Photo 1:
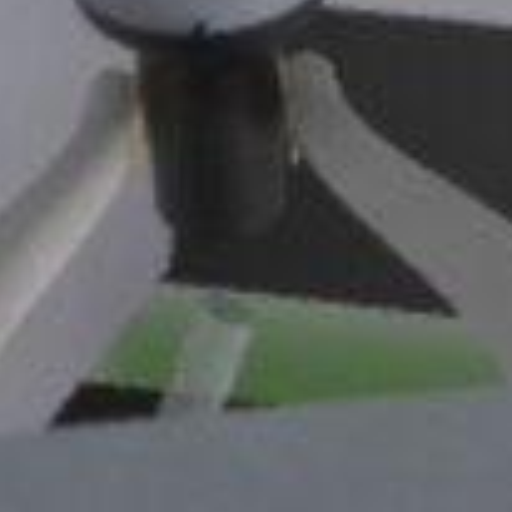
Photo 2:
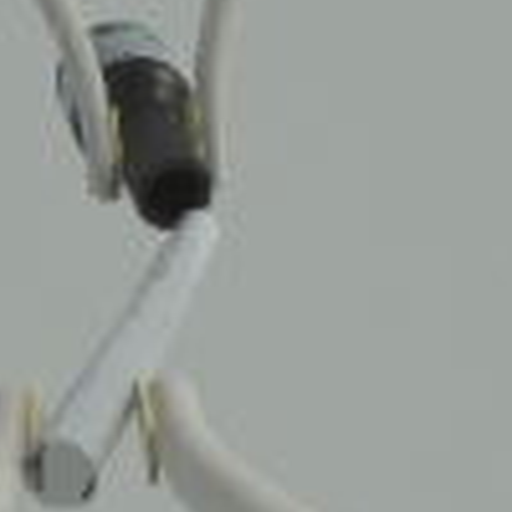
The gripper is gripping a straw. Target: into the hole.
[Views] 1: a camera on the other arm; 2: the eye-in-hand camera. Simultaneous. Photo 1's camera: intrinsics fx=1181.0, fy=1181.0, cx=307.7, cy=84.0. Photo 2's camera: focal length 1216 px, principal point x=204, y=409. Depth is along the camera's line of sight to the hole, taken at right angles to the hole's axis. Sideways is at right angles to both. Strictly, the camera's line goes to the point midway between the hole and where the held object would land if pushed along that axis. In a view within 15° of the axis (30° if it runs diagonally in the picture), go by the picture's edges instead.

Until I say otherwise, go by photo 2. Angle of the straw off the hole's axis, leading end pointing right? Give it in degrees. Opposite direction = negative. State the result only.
12
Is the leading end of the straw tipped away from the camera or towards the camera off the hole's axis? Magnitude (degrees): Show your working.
Leading end at x=198, y=230
50 mm back along its center line: x=164, y=290
If it were straight, that would be at x=269, y=364
The difference has a component of 92.6 px towards the camera
At about 4.26 px/mm, that's 92.6 / 4.26 = 21.7 mm
Its tail end leans asin(21.7 / 50) = 26° that way, so its leading end points away from the camera
Final answer: away, 26°
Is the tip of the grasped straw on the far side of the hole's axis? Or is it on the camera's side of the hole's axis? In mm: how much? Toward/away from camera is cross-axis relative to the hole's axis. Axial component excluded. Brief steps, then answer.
Photo 2: leading end at x=198, y=230, hole at x=174, y=194
Photo 1: leading end at x=227, y=309, hole at x=219, y=195
Let g be the gap along the axis, d the offset away from photo 2's camera, and s the offset to the right in photo 2
s ≈ 1.1 mm
In photo 2 it looks 9.3 mm out along the axis: 0.53 g + 0.85 d = 9.3
In photo 1 it looks 17.9 mm out along the axis: 0.72 g - 0.63 d + 0.29 s = 17.9
Solving: g = 22.0 mm, d = -2.8 mm
Final answer: camera's side, 2.8 mm
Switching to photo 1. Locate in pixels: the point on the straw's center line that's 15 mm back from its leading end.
x=198, y=388
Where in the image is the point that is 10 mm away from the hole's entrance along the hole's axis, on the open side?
x=223, y=242
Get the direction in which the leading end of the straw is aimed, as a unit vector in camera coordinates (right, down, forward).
[0.33, -0.90, -0.29]
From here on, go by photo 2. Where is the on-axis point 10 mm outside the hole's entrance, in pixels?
x=185, y=215
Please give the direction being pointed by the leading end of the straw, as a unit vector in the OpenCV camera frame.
[0.12, -0.35, 0.93]
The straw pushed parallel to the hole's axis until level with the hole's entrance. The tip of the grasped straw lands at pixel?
x=173, y=183
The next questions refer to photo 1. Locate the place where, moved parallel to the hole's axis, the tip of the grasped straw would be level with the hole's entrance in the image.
x=219, y=210
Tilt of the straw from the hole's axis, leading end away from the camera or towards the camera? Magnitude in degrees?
away, 19°
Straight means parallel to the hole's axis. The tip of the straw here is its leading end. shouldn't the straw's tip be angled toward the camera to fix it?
yes
